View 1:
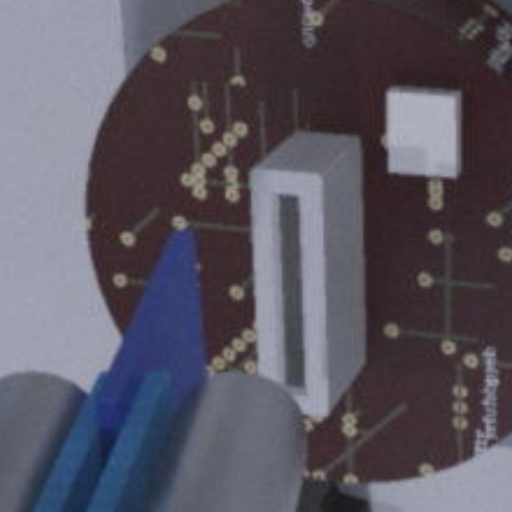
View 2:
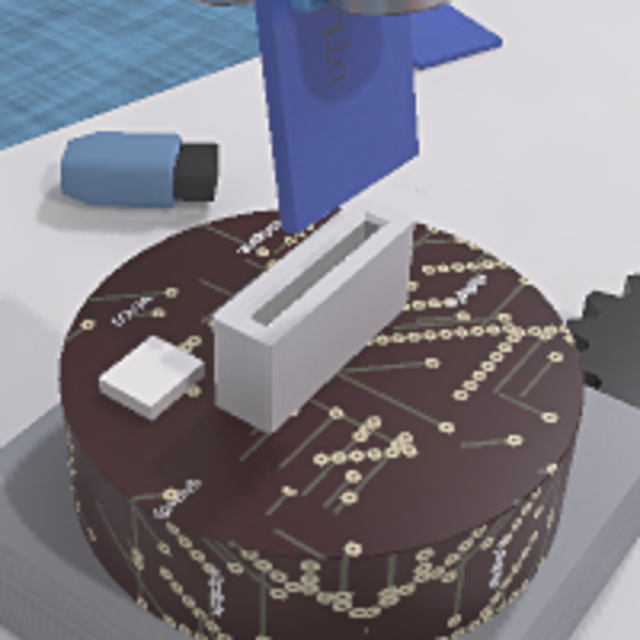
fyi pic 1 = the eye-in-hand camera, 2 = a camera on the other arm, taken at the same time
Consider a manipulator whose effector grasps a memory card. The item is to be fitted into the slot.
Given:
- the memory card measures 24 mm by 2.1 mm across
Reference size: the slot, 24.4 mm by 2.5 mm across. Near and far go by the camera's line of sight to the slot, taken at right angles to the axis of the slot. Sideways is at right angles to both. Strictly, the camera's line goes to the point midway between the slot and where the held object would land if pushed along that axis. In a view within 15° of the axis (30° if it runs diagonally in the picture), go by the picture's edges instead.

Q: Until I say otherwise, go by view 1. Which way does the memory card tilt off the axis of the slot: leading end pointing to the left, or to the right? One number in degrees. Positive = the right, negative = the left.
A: -13.1

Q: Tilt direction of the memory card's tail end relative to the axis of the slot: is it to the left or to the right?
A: Right

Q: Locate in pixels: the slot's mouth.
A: (290, 294)

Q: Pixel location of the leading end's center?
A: (193, 326)

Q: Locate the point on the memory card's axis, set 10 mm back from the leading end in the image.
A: (173, 377)

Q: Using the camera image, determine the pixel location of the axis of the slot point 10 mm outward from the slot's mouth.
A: (256, 331)

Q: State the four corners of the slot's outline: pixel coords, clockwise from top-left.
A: (276, 195), (296, 197), (303, 390), (283, 388)

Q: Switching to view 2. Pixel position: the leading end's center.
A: (354, 192)

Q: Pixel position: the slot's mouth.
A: (318, 265)

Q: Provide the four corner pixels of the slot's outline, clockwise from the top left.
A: (248, 313), (365, 215), (382, 222), (265, 321)

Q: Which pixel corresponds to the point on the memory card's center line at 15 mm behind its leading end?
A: (342, 61)

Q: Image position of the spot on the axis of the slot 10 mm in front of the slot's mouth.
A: (320, 197)

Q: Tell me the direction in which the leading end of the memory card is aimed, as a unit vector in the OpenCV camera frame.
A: [0.13, 0.89, 0.43]

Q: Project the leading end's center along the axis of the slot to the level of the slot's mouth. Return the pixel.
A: (349, 290)

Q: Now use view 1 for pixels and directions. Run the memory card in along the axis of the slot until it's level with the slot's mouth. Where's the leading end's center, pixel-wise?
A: (243, 276)
